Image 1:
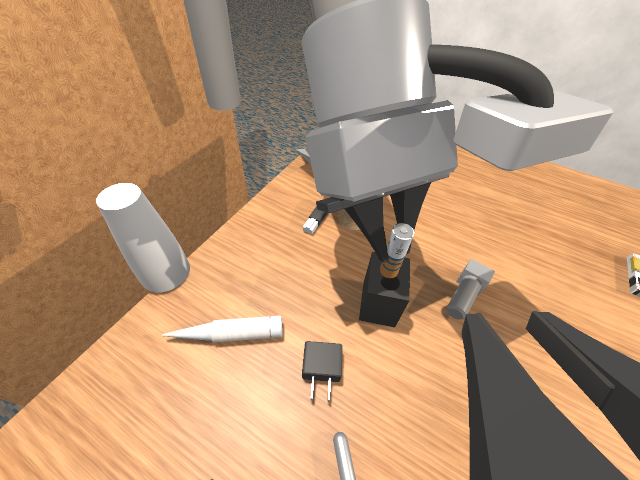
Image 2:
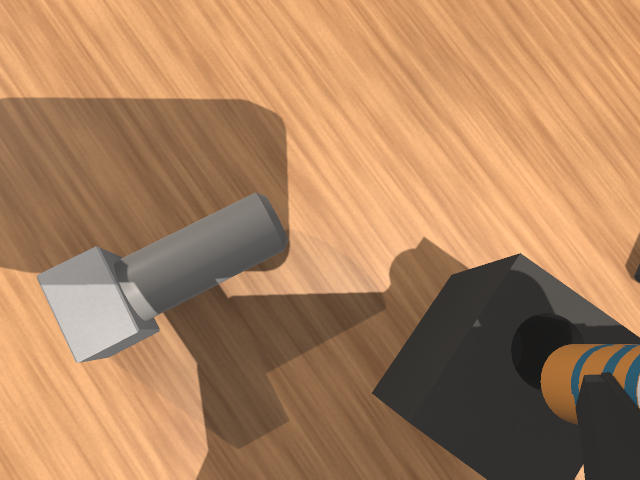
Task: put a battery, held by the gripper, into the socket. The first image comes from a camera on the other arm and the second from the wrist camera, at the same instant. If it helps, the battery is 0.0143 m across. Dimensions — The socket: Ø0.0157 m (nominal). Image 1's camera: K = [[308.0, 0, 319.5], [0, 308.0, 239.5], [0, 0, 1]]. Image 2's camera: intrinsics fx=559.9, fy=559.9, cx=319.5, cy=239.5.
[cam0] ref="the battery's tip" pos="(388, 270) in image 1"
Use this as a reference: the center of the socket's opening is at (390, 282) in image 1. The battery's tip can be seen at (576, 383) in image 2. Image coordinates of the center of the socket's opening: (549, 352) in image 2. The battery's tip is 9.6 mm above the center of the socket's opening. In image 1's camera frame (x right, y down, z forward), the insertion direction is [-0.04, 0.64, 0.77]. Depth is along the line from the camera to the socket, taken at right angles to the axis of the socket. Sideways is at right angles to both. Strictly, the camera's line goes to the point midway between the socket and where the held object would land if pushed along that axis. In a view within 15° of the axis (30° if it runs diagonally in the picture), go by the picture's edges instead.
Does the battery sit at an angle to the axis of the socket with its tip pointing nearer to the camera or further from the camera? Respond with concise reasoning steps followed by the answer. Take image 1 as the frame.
If it were straight, the battery would be seen about 37° from end-on
It's seen about 34° from end-on
Its tail end leans 37 - 34 = 3° nearer to the camera, so its tip points further from the camera
Final answer: Further
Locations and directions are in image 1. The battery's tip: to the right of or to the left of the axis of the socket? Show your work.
Tip at (388, 270), socket at (390, 282)
Gap along the axis ≈ 9.6 mm
Pushed straight in, it lands at (386, 277)
Its miss has a component of 5.4 px to the left
Scale that way ≈ 1.27 px/mm
Offset = 5.4 / 1.27 = 4.3 mm
Final answer: Left
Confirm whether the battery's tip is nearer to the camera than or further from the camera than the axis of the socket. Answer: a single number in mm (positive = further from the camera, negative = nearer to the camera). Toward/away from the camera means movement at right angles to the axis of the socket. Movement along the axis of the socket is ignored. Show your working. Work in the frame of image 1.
Image 1: tip at (388, 270), socket at (390, 282)
Image 2: tip at (576, 383), socket at (549, 352)
Let g be the gap along the axis, d the offset away from image 1's camera, and s the offset to the right in image 1
s ≈ -4.2 mm
In image 1 it looks 8.0 mm out along the axis: 0.57 g + 0.82 d + 0.01 s = 8.0
In image 2 it looks 4.9 mm out along the axis: 0.43 g - 0.63 d - 0.65 s = 4.9
Solving: g = 9.6 mm, d = 3.1 mm
Final answer: 3.1
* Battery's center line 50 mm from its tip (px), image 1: (403, 230)
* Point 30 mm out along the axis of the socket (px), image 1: (399, 260)
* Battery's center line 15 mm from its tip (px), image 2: (628, 390)
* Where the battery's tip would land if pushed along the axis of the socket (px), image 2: (552, 378)
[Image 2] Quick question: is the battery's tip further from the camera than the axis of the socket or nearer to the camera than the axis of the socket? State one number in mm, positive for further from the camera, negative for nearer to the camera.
1.1
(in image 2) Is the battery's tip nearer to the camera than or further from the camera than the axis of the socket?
Further
